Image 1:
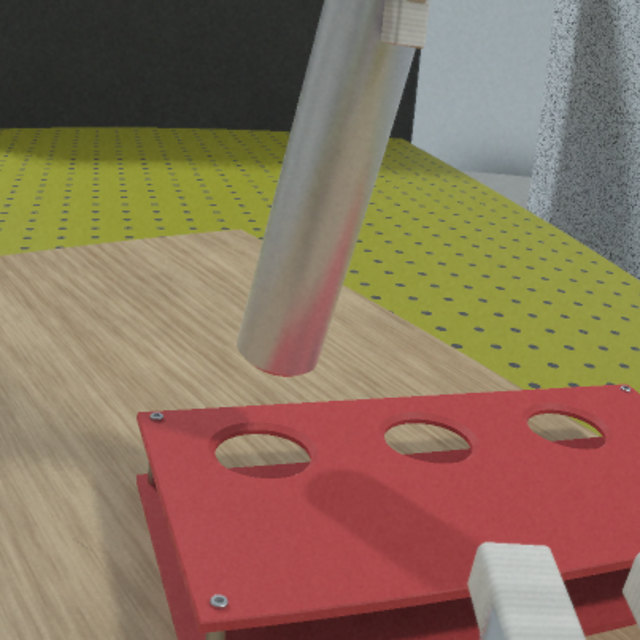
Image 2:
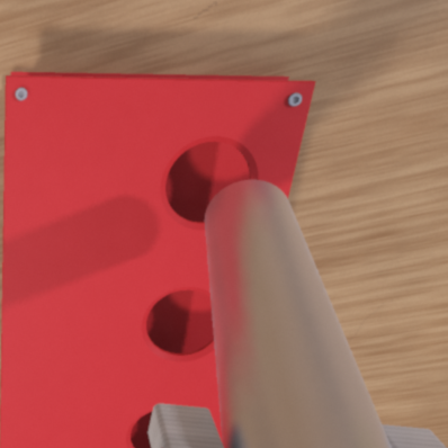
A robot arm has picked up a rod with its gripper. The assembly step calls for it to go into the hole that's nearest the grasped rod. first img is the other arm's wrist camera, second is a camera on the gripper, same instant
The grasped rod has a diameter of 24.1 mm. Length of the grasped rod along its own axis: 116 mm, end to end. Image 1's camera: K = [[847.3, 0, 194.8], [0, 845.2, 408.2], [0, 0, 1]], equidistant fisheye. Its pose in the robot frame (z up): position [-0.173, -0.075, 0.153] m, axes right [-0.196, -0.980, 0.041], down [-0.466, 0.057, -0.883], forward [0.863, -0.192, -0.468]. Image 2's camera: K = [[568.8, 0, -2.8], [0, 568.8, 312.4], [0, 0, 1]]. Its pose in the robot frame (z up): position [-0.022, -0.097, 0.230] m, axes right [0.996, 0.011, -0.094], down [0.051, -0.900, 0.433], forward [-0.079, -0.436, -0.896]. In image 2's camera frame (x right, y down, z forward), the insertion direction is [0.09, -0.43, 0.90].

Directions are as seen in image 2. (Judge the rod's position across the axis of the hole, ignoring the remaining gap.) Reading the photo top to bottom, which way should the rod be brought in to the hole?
Toward the top

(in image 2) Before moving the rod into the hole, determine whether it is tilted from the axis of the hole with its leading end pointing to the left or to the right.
right

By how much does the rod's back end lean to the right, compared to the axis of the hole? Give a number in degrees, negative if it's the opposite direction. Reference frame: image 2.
-10

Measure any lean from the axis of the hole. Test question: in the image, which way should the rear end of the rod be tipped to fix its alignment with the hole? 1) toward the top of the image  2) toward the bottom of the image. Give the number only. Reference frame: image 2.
1
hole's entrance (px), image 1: (263, 448)
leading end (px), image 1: (275, 356)
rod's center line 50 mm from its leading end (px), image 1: (321, 198)
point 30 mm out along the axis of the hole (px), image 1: (271, 356)
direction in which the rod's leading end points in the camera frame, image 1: [-0.19, 0.79, 0.58]
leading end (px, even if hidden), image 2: (246, 215)
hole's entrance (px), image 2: (208, 184)
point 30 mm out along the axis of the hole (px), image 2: (232, 208)
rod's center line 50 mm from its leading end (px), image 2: (265, 298)
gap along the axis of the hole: 27.5 mm
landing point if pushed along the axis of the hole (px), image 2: (222, 193)
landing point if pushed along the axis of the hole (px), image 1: (268, 439)
